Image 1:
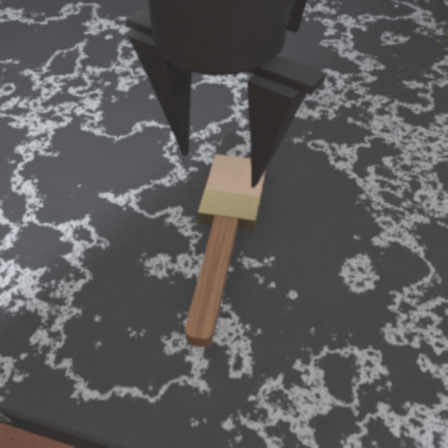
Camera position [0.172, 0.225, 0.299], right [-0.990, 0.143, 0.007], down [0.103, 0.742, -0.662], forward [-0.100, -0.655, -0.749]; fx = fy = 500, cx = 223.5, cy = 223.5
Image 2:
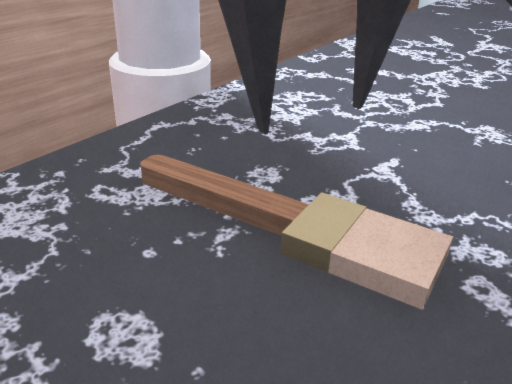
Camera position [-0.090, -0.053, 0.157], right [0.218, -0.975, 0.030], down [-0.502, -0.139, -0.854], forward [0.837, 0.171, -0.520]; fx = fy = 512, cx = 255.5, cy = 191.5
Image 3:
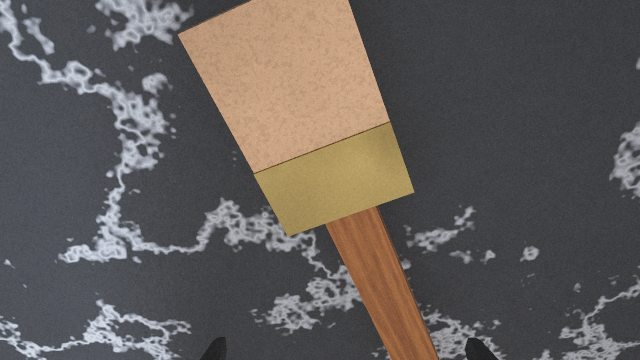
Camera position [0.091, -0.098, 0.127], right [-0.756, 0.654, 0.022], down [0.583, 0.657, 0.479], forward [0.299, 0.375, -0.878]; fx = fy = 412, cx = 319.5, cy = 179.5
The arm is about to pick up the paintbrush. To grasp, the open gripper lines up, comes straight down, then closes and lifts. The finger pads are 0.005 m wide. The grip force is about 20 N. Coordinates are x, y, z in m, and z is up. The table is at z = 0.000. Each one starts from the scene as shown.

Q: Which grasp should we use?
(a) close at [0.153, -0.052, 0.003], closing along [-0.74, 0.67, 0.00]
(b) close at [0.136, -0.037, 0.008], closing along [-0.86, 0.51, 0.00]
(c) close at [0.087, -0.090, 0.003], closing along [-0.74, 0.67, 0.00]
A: (b)

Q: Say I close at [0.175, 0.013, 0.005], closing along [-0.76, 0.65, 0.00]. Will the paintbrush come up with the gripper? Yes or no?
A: No
